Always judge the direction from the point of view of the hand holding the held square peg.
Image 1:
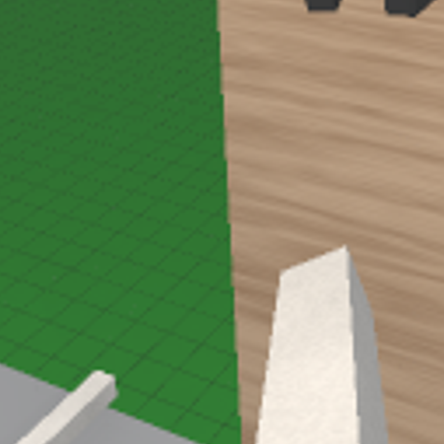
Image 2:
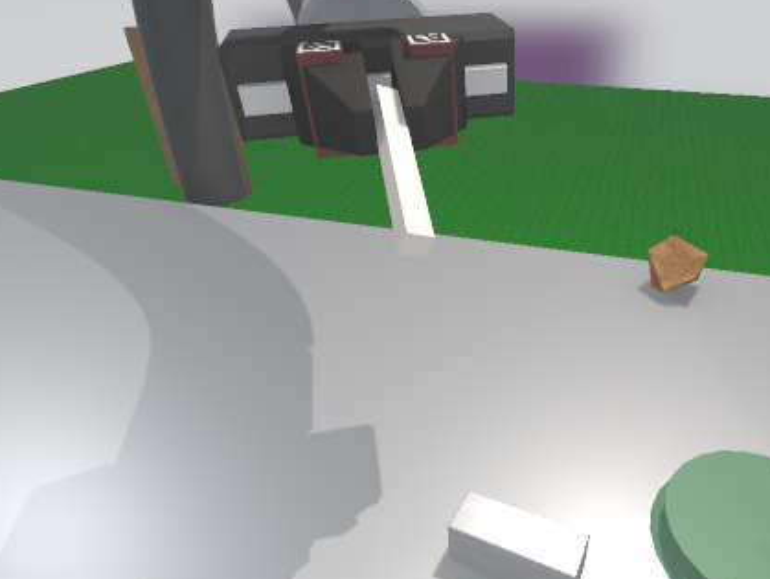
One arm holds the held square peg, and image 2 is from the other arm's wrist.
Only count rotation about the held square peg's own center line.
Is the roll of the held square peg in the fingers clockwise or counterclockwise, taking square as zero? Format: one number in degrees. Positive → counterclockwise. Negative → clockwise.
22
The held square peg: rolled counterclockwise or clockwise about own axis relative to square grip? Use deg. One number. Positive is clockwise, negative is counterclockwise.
-22
